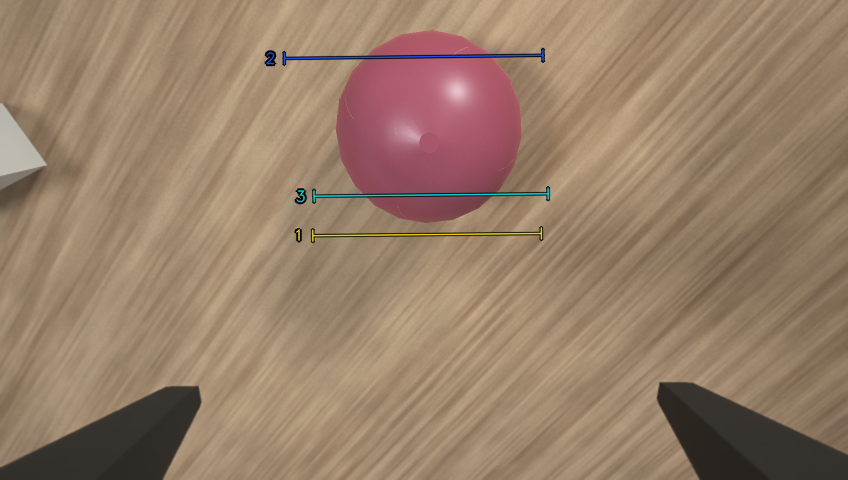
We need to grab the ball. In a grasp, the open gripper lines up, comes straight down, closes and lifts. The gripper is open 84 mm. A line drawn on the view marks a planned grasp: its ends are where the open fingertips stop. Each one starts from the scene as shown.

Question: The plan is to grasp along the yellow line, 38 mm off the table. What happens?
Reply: The fingers miss it, and close on air.

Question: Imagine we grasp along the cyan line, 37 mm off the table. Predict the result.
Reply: It slips out as the fingers close.
